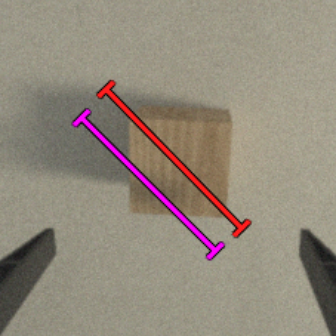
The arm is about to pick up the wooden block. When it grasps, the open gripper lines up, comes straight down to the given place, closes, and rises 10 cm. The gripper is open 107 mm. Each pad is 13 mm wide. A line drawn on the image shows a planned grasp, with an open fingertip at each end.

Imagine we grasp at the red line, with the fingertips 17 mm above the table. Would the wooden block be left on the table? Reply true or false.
false
